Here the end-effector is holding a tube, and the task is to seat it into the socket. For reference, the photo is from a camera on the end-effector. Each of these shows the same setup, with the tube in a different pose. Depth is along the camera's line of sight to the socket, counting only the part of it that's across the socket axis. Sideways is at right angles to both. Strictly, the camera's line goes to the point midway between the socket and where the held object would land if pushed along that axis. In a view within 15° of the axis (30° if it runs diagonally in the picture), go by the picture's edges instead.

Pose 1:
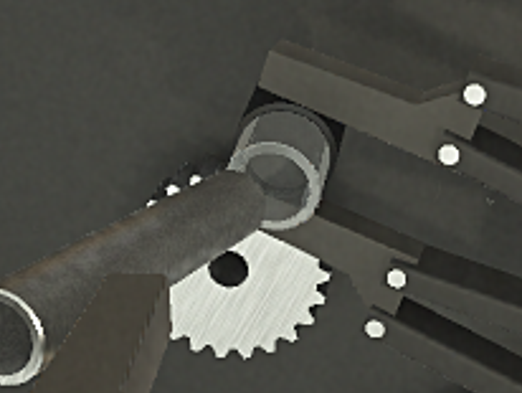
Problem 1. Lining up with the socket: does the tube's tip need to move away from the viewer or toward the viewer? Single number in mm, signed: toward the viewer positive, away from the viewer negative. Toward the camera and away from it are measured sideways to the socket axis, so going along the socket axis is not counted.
-0.6
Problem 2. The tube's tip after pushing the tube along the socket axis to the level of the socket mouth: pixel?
(244, 174)
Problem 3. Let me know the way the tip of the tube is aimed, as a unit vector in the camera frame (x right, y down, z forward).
[0.23, -0.28, 0.93]

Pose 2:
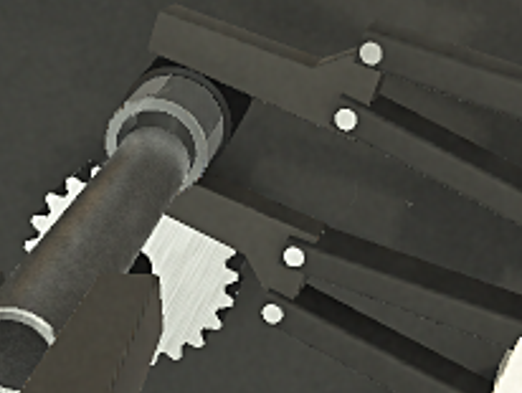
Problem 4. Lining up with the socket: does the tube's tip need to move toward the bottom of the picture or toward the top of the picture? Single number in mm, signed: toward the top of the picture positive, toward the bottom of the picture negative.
+1.9
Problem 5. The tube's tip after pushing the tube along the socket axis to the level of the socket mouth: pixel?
(156, 157)
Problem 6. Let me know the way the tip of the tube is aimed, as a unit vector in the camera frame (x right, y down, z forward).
[0.02, -0.41, 0.91]

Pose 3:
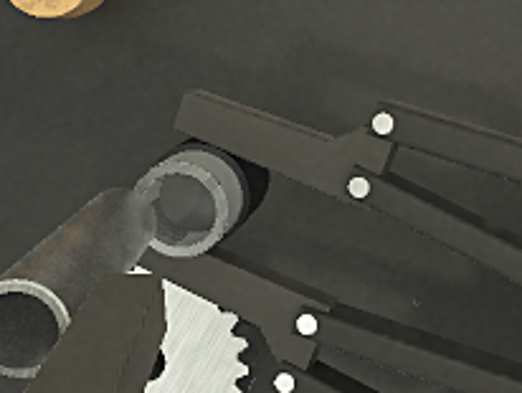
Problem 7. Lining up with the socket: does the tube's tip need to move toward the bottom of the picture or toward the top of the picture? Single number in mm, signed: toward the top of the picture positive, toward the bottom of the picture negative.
+0.4
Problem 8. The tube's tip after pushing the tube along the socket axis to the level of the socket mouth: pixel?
(135, 212)
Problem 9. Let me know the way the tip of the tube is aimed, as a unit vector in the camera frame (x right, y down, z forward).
[-0.08, -0.23, 0.97]

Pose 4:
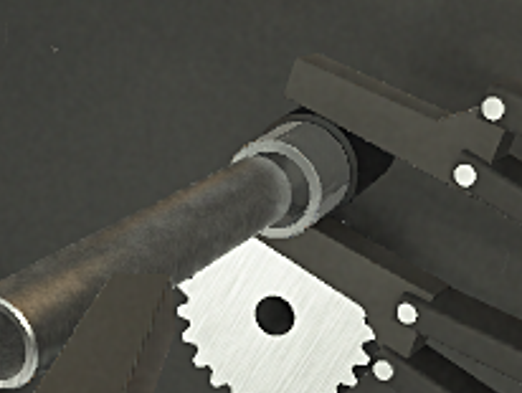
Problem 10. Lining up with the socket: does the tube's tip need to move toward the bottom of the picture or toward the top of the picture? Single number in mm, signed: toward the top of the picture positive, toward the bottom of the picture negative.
-0.7
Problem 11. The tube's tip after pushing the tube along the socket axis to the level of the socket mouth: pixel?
(265, 186)
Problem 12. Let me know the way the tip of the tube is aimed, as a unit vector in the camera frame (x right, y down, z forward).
[0.31, -0.32, 0.89]

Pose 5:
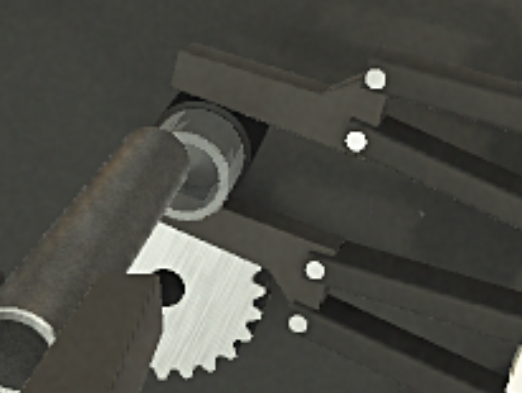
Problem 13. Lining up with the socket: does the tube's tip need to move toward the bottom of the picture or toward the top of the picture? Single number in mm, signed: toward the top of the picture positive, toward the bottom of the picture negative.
-10.6
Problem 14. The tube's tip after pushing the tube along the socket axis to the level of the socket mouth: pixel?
(175, 131)
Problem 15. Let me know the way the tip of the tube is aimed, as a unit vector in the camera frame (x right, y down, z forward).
[0.02, -0.41, 0.91]

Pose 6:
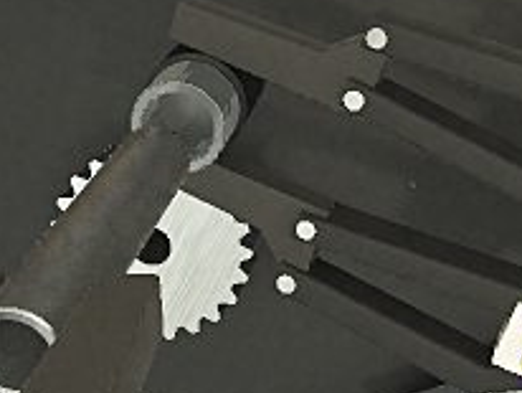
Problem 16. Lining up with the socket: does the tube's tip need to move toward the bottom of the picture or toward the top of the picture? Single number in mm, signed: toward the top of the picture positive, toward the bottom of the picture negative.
0.0
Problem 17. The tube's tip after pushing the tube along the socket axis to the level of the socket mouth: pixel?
(177, 128)
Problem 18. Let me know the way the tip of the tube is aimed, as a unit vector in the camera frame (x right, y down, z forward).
[0.02, -0.41, 0.91]
